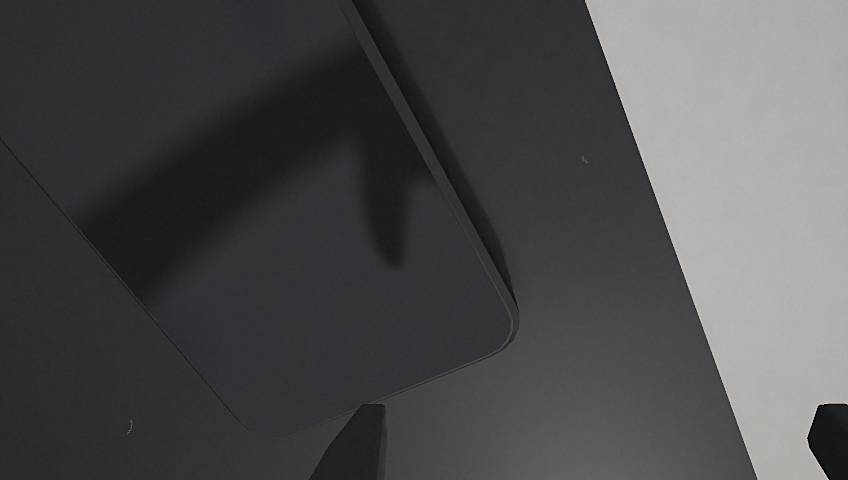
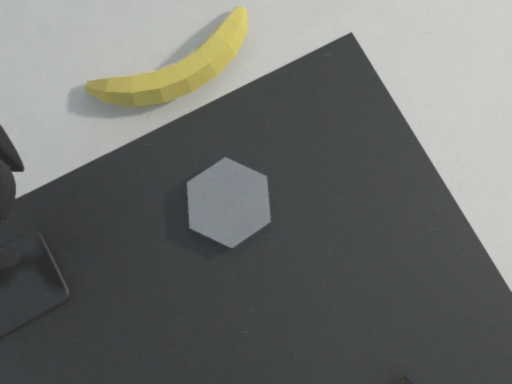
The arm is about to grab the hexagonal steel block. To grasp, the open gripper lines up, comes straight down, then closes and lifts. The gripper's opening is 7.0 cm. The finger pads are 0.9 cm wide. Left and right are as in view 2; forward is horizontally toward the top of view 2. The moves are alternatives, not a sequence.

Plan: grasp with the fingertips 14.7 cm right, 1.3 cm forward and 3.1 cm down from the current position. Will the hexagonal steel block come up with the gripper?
No

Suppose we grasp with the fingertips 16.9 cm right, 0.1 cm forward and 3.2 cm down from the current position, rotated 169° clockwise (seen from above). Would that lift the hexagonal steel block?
No

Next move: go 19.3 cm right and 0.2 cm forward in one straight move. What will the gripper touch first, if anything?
Nothing
